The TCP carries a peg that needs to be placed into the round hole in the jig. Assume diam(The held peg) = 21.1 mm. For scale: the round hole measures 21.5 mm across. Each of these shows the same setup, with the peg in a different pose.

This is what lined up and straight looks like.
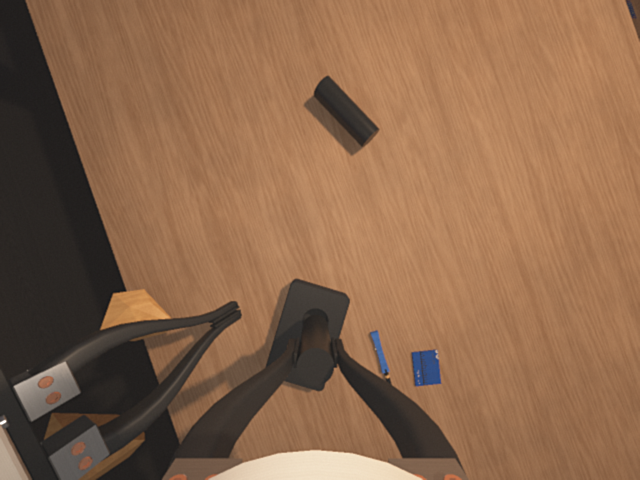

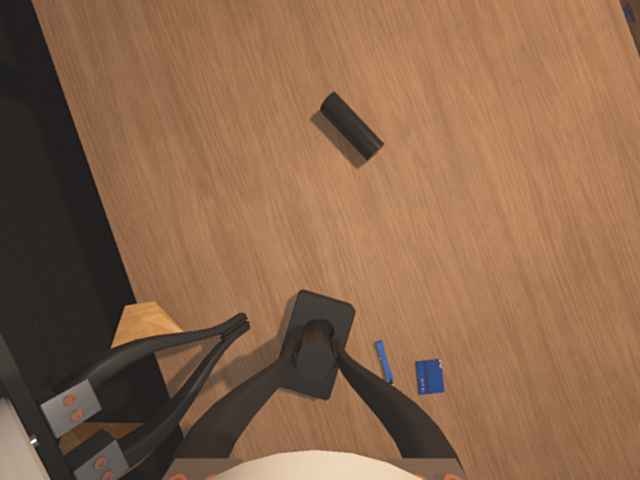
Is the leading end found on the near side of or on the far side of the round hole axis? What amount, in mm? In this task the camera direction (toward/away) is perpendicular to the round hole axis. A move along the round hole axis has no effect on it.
7 mm to the near side
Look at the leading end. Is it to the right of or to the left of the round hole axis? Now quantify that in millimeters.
6 mm left
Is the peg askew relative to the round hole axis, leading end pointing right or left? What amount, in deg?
0°
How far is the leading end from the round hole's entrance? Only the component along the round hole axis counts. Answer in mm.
Hard to tell at this size: probably 7 to 32 mm. A closer look would help.

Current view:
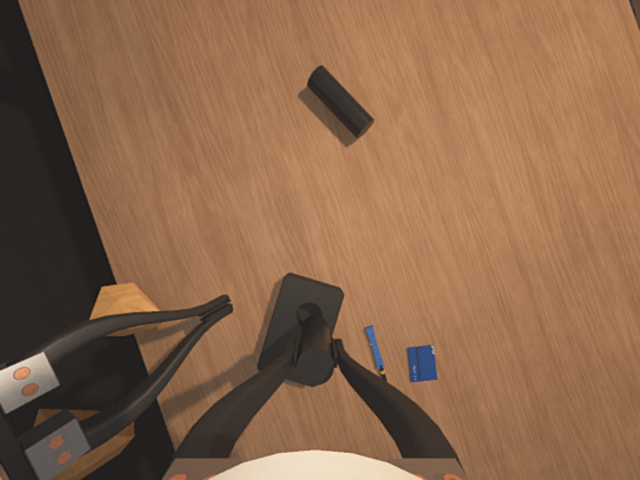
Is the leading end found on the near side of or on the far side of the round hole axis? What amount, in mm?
6 mm to the far side
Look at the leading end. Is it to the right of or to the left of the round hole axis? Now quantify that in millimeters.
6 mm right
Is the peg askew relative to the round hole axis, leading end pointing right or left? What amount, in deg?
0°
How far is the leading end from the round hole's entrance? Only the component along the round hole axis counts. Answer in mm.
Hard to tell at this size: probably 0 to 22 mm. A closer look would help.
